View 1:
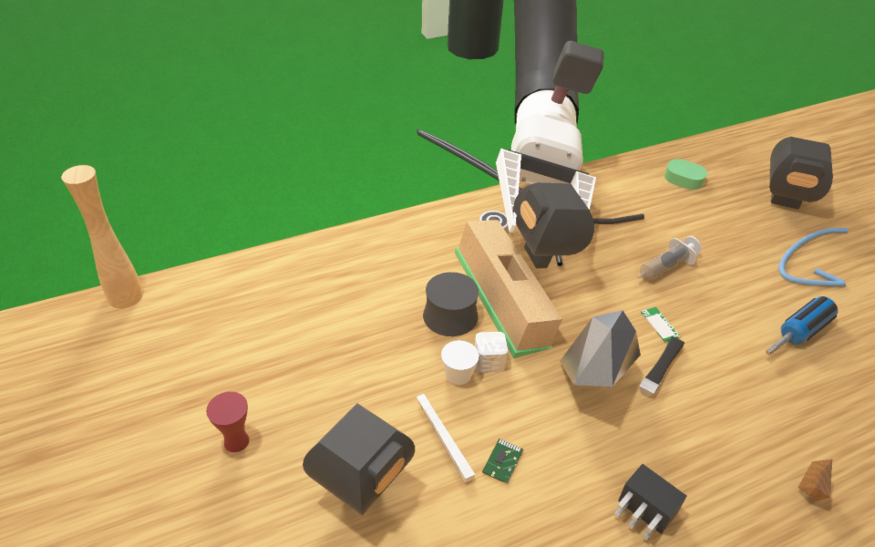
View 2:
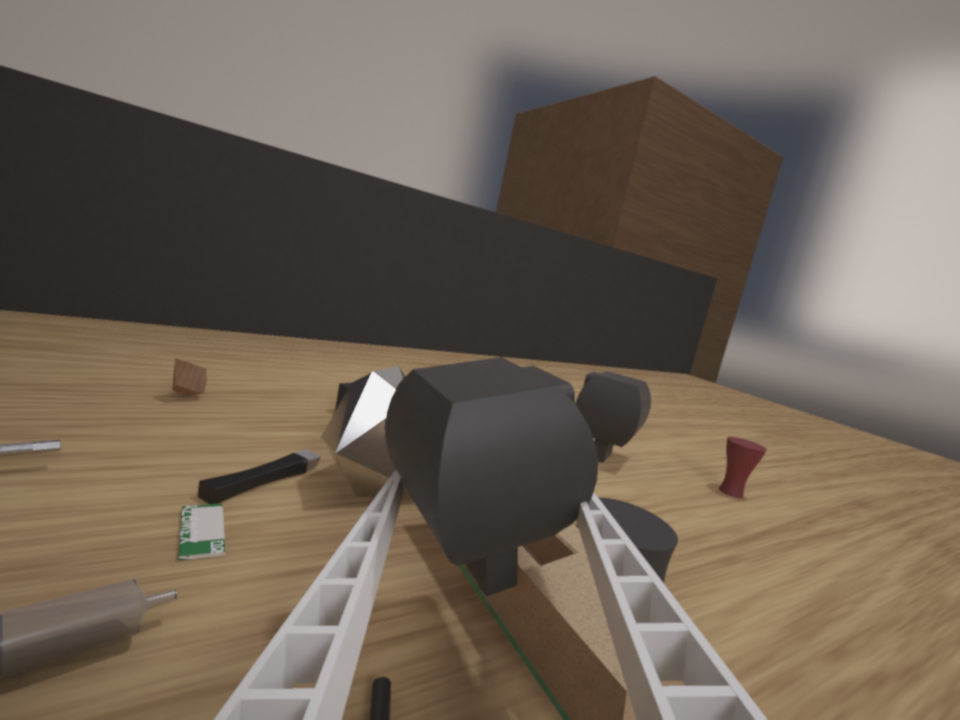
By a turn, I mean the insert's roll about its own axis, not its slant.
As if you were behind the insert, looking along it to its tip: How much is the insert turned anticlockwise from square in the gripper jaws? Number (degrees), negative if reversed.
+25
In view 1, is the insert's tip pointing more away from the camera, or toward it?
away
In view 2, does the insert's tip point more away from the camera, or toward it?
away
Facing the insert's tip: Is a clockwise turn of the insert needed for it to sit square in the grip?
no
